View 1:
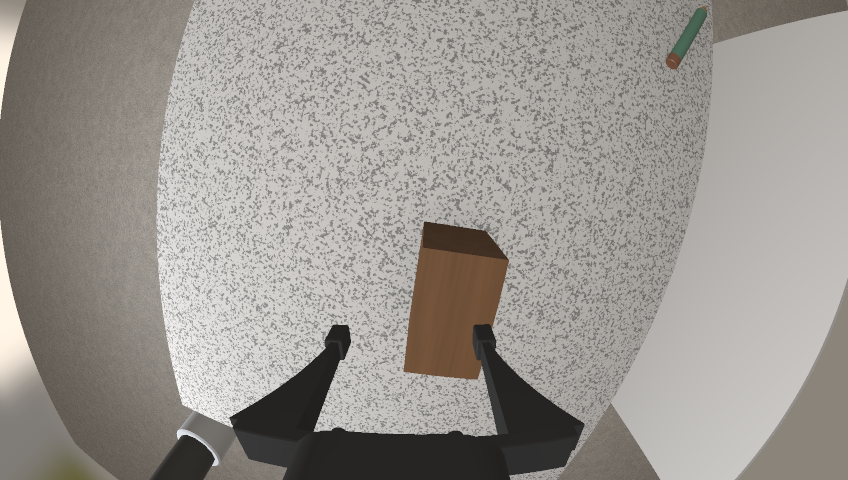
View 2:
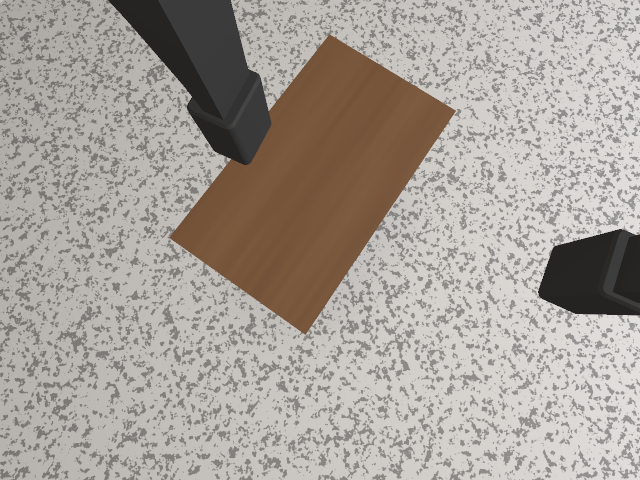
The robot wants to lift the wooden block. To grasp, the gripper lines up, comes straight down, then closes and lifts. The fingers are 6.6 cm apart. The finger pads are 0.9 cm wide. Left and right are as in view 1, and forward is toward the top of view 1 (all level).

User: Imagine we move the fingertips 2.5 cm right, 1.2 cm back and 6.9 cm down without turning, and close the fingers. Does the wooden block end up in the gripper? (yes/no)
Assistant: yes
